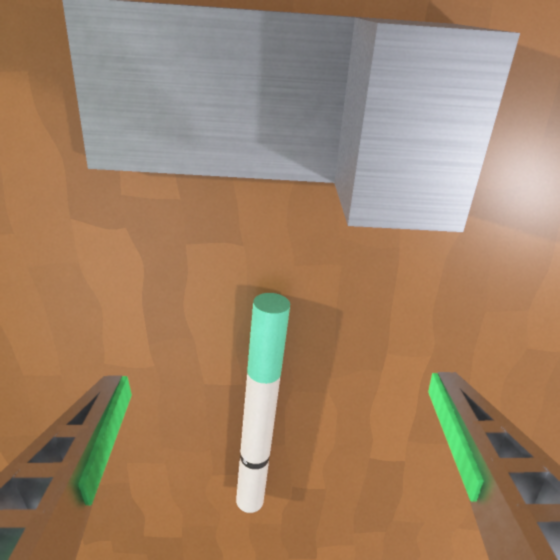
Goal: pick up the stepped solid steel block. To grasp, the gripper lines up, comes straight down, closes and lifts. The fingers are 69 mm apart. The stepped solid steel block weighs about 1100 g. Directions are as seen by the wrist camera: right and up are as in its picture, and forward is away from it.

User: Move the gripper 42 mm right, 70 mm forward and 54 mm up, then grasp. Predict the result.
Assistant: It slips out of the fingers as they lift.

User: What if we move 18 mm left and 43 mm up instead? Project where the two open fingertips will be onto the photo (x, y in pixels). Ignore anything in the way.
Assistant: (53, 196) and (353, 193)

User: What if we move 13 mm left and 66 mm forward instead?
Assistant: (152, 345) and (339, 343)
